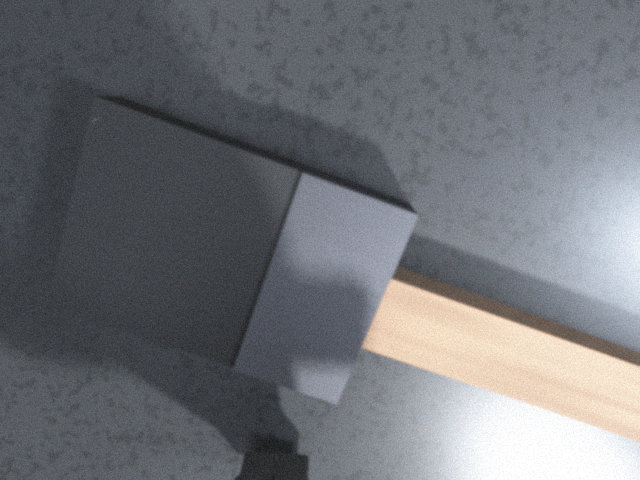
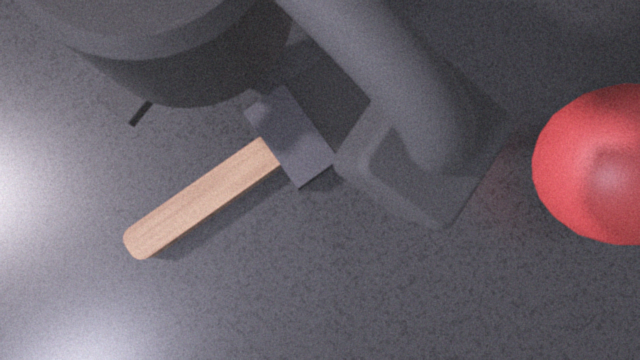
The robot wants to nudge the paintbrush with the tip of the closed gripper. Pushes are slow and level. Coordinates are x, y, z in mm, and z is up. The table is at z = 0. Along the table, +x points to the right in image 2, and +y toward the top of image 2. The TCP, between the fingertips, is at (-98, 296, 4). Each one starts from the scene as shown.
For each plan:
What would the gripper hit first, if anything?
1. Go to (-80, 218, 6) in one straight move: The paintbrush
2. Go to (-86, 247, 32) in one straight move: Nothing
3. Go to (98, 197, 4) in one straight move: The paintbrush
